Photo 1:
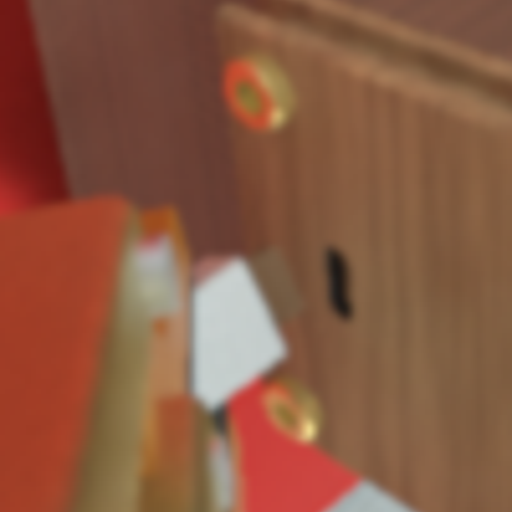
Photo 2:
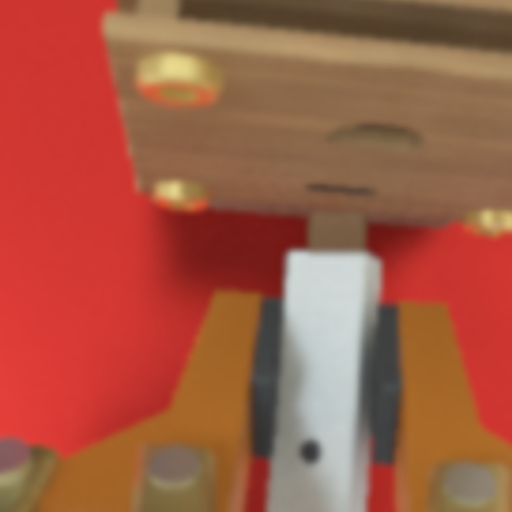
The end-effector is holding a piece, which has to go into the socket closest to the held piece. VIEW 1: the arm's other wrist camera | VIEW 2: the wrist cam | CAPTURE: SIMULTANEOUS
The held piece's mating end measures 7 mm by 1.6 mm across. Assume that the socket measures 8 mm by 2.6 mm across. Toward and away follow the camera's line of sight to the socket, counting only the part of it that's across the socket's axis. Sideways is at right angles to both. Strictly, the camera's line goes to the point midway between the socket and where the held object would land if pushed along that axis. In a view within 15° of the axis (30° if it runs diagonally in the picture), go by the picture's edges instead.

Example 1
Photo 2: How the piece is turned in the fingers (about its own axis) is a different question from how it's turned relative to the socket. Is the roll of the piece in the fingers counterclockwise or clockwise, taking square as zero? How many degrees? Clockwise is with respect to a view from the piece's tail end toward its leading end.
20.7° counterclockwise
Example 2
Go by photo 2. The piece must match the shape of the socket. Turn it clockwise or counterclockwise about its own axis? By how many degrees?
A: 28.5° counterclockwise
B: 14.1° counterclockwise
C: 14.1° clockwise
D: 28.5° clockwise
D
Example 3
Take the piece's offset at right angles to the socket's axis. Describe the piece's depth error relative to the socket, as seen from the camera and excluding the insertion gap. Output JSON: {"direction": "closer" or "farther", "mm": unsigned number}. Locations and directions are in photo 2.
{"direction": "farther", "mm": 5}
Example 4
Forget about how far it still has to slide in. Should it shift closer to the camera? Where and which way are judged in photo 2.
Yes
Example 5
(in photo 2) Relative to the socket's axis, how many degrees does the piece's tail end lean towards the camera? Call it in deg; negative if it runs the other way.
0.0
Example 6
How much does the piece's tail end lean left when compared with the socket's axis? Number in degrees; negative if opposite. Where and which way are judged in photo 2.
0.8
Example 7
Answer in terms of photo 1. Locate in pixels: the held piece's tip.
[285, 276]
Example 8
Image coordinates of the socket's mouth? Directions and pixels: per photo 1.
[338, 284]
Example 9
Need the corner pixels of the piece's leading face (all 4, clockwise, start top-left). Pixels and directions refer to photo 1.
[264, 243], [275, 242], [307, 309], [296, 309]
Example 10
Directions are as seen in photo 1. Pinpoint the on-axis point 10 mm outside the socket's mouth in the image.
[259, 344]
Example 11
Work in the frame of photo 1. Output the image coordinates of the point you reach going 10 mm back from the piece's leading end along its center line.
[205, 333]
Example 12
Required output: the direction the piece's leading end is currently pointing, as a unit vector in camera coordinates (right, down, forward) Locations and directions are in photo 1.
[0.76, -0.46, 0.46]
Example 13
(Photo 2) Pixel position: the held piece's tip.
[338, 213]
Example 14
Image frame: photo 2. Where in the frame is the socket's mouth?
[341, 189]
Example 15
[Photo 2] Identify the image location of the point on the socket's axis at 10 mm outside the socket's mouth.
[336, 277]
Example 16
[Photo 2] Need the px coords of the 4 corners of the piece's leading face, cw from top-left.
[308, 211], [364, 211], [368, 214], [313, 214]
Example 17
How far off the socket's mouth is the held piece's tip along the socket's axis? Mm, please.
2 mm
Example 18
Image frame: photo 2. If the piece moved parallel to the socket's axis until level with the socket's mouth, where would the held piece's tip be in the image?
[339, 198]
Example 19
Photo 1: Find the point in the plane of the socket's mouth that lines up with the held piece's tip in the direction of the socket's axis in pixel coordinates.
[299, 266]
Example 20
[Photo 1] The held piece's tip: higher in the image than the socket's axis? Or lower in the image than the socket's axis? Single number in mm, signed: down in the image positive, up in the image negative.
-3
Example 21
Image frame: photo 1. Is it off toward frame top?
Yes
